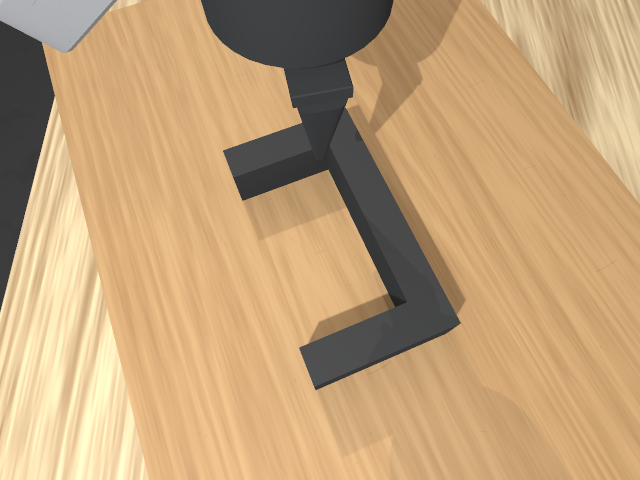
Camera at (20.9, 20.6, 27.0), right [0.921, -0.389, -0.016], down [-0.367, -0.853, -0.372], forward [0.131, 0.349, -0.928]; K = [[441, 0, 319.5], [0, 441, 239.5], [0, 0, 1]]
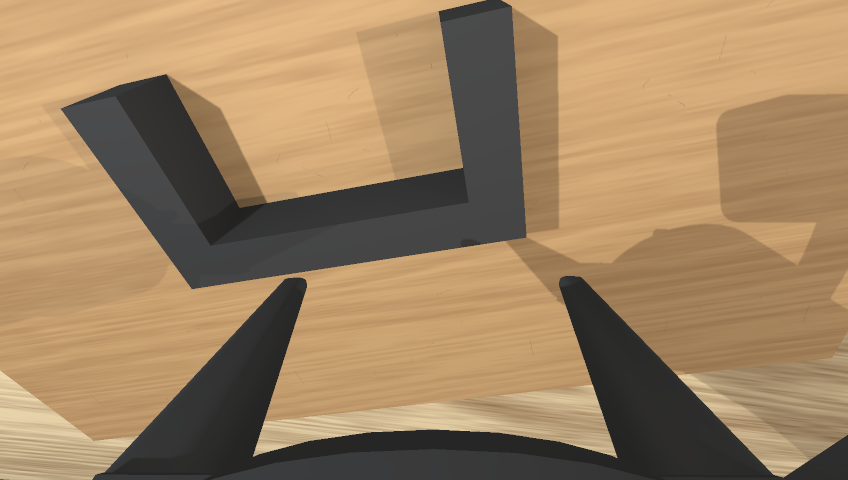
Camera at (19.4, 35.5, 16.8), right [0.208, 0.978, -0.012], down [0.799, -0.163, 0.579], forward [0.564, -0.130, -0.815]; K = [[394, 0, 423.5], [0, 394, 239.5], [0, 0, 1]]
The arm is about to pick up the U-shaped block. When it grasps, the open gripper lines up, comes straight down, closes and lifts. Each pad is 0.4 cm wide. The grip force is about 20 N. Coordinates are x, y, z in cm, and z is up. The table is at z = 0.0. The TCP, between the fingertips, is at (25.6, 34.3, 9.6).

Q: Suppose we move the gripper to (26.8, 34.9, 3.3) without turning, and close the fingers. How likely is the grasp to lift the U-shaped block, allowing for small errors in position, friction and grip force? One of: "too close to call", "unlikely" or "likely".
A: too close to call
